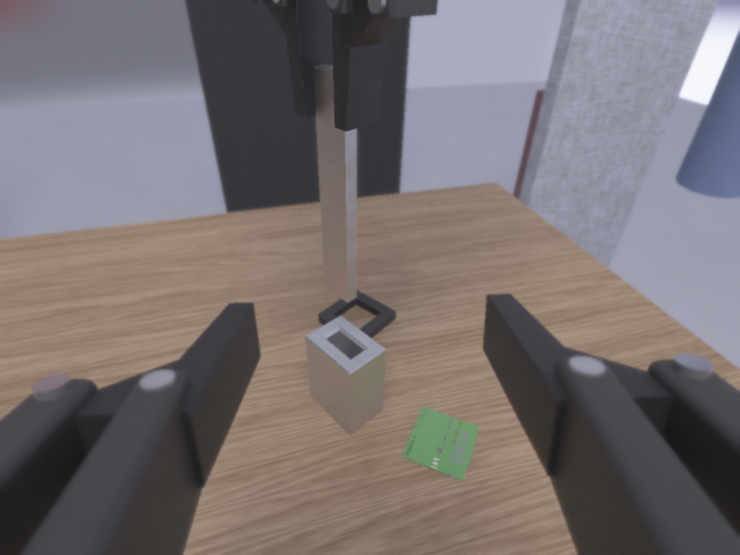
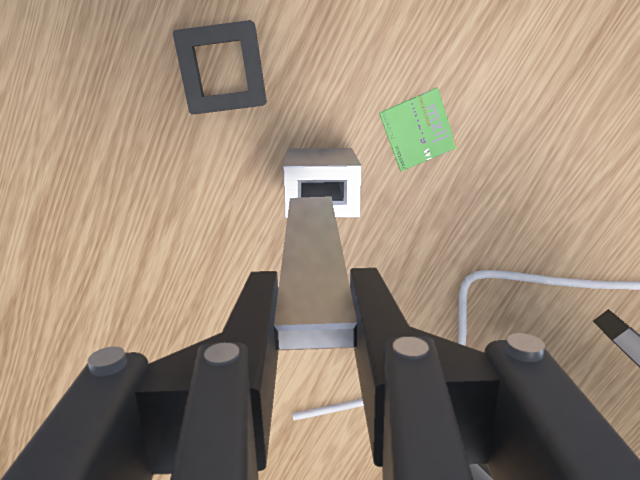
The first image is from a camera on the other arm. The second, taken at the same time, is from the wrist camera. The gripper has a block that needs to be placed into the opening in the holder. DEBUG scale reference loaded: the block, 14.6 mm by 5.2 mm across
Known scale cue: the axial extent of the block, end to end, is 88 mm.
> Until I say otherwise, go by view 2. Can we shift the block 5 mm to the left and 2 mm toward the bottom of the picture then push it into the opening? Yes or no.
No. That move goes the wrong way. Shift the block 5 mm to the right and 2 mm toward the bottom of the picture. Then guide it straight in.
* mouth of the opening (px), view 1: (344, 342)
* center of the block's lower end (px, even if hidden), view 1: (340, 293)
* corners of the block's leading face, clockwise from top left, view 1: (327, 288), (333, 284), (354, 298), (347, 302)
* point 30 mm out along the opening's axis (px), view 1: (343, 288)
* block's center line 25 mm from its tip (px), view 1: (339, 243)
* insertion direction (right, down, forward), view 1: [-0.02, 0.81, 0.58]
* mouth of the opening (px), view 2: (322, 192)
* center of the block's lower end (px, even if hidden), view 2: (310, 203)
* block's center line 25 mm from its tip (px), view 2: (311, 226)
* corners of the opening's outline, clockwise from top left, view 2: (300, 183), (344, 182), (343, 201), (301, 202)
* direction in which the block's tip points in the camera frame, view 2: [-0.02, -0.36, 0.93]
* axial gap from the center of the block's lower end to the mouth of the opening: 24 mm
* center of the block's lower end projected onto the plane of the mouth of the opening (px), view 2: (310, 187)
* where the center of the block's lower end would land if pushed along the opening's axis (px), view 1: (341, 334)
